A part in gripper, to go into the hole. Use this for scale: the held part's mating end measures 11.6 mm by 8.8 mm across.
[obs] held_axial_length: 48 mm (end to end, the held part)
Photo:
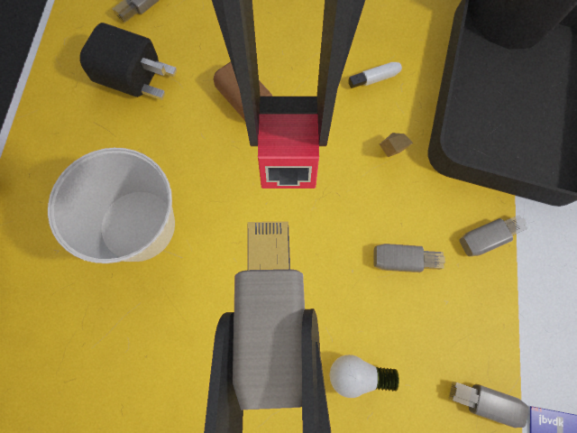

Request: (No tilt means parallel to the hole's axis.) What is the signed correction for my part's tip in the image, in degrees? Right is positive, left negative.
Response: 2.2°

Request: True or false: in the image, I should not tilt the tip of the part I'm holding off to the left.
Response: True

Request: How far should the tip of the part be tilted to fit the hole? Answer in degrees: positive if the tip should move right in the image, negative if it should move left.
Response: +2.2°

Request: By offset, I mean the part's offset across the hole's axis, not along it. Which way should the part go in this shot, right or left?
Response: It should go right.

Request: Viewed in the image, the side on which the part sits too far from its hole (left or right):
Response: Left

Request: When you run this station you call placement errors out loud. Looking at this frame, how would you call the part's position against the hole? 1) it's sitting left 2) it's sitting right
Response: 1

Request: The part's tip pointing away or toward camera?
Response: toward

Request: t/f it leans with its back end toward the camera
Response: false

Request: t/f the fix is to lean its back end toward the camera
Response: true

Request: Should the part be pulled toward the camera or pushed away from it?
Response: pulled
